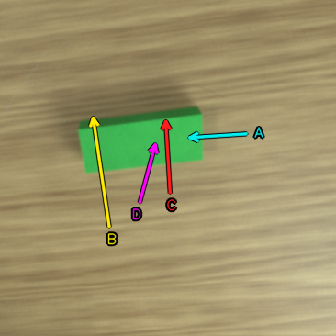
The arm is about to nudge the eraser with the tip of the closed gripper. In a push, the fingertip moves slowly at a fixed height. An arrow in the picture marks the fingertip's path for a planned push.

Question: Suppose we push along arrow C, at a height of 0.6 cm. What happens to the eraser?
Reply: It slides, and turns counterclockwise by about 40° (seen from above).

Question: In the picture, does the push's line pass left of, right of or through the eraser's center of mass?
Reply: Right of it

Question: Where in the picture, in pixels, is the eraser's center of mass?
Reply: [140, 140]

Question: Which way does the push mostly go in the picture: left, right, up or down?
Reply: up

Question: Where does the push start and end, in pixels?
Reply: From [170, 192] to [165, 121]
